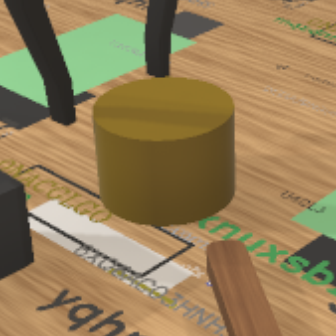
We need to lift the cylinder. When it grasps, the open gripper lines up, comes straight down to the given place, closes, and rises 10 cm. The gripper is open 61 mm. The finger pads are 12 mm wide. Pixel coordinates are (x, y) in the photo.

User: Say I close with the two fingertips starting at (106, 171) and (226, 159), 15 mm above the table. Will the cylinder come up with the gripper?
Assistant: No.
